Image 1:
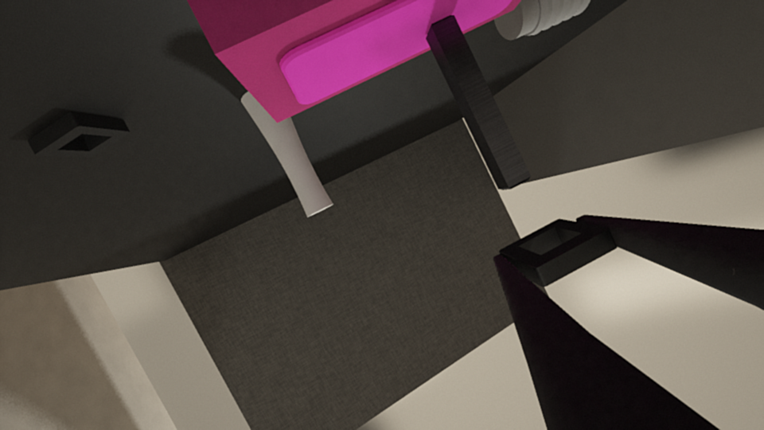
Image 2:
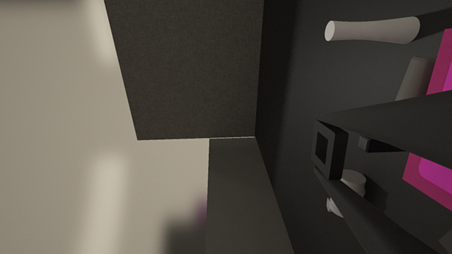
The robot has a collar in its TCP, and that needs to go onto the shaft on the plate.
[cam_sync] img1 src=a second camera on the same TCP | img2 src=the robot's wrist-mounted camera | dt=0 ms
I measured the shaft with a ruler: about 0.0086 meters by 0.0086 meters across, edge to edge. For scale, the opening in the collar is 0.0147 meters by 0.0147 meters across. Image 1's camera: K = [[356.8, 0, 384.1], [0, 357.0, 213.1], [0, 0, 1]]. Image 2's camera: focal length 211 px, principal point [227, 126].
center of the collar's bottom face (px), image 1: [548, 240]
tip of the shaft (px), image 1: [515, 185]
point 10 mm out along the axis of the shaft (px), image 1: [527, 211]
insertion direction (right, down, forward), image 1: [-0.45, -0.89, -0.05]
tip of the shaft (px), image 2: [362, 143]
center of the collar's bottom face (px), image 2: [333, 147]
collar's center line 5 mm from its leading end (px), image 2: [324, 147]
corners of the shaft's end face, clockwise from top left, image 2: [359, 136], [367, 140], [365, 150], [357, 146]
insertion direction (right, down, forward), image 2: [1.00, -0.03, 0.05]
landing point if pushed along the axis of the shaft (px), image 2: [368, 146]
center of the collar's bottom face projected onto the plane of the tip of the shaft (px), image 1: [521, 184]
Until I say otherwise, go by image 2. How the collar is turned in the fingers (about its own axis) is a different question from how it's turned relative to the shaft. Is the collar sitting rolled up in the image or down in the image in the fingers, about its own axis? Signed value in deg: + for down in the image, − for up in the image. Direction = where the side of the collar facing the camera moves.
8.3
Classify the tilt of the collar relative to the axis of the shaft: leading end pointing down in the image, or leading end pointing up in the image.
down
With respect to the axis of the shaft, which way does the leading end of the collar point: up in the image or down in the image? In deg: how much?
down, 1.5°
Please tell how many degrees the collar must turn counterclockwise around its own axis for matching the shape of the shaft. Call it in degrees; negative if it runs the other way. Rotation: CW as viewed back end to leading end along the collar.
-0.9
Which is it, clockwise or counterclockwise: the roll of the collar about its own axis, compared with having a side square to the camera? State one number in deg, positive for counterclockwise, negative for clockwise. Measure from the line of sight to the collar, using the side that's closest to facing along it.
-23.4
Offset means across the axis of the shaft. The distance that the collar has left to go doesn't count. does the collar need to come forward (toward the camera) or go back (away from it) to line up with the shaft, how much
back, 4.9 mm
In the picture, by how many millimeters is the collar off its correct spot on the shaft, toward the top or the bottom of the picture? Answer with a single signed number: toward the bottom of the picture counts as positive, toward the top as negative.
+1.9 mm
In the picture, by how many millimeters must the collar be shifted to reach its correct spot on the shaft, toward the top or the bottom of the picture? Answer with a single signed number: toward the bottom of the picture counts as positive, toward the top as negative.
-1.9 mm
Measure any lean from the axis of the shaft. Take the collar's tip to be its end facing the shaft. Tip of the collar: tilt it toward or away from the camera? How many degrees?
Away, 4.2°
